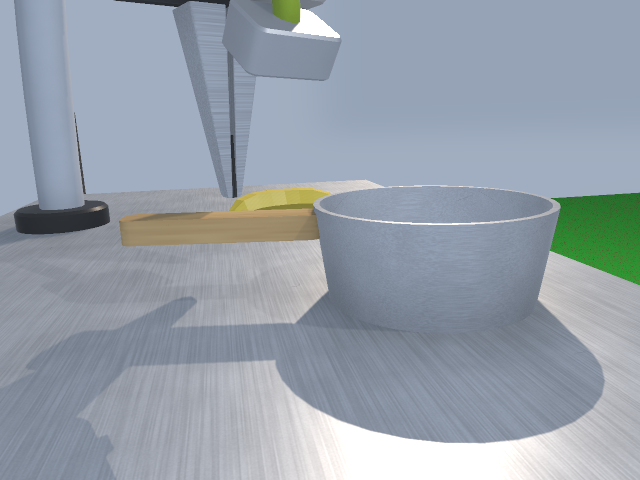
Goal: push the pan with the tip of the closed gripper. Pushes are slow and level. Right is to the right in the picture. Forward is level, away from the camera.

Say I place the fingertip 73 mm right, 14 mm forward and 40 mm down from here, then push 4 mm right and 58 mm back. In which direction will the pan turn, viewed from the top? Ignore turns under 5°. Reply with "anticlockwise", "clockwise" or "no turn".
anticlockwise
